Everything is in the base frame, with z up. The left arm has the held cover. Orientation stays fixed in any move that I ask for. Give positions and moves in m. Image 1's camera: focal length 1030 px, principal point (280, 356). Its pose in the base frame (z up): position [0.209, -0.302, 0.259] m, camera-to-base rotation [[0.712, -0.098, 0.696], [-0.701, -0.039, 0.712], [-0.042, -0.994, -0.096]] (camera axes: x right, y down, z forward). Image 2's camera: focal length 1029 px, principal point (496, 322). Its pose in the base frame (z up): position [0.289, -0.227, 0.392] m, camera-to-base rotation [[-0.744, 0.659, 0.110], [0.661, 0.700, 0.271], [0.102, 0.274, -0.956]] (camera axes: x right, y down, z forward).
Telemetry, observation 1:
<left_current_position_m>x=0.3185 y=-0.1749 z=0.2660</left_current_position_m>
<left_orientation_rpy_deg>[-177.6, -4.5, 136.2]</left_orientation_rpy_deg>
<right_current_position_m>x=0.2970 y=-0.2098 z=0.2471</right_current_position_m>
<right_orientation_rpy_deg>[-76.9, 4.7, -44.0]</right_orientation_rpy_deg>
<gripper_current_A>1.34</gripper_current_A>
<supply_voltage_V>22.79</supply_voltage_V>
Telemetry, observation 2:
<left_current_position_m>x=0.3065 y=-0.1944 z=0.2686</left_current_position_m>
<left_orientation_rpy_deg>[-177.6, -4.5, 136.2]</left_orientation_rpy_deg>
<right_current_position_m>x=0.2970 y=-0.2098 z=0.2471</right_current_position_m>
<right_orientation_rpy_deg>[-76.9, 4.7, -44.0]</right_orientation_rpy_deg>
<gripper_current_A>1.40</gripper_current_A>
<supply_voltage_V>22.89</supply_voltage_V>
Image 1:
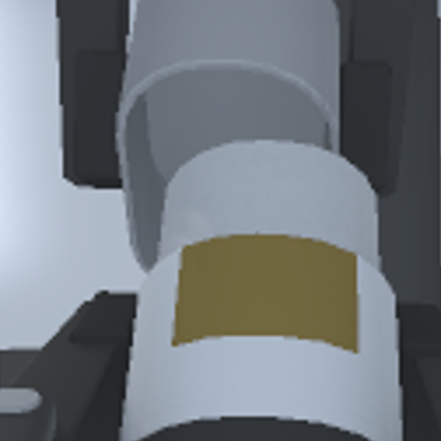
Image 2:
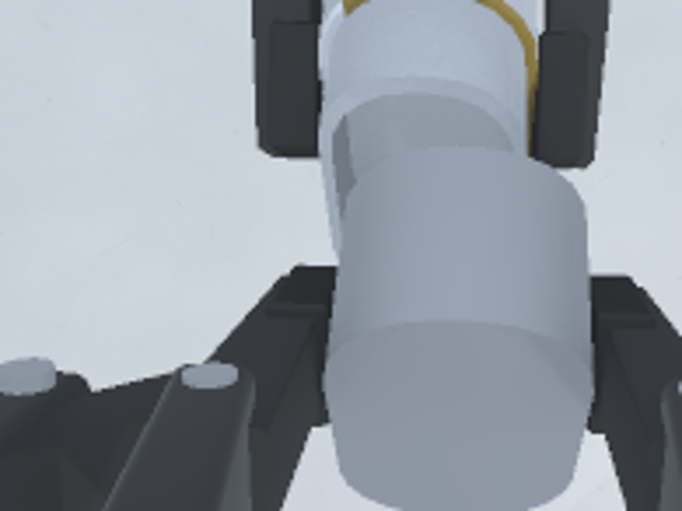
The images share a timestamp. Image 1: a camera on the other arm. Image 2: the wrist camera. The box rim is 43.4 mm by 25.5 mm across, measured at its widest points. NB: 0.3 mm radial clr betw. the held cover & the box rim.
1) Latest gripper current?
1.40 A
